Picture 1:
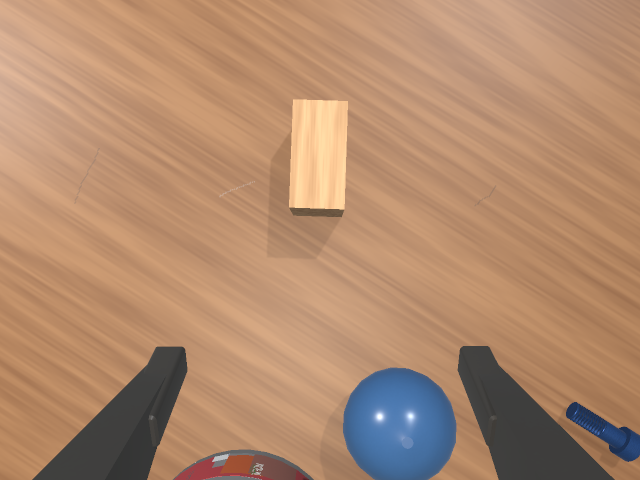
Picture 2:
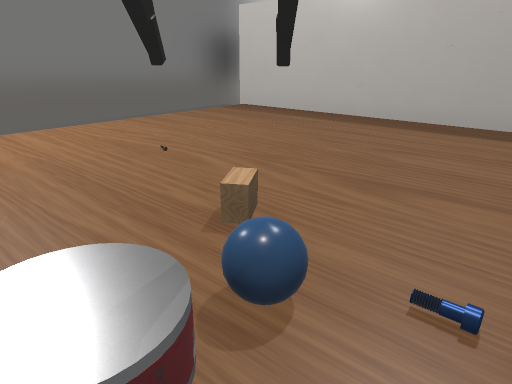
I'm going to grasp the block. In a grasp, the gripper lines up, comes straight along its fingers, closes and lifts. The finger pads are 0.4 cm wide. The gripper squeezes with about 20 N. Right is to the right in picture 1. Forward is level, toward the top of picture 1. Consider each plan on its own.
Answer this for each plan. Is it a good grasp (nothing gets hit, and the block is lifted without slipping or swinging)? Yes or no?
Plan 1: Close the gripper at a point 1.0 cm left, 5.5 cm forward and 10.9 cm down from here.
Yes
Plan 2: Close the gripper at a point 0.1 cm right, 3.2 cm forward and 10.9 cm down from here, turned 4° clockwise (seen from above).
No
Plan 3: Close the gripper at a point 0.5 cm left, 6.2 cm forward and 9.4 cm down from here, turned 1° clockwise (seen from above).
Yes
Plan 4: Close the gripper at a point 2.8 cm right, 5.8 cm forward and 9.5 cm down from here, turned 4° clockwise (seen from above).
No
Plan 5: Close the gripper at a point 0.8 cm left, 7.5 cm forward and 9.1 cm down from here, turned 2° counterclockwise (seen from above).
Yes
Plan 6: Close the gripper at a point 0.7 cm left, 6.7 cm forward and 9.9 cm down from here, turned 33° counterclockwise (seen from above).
Yes
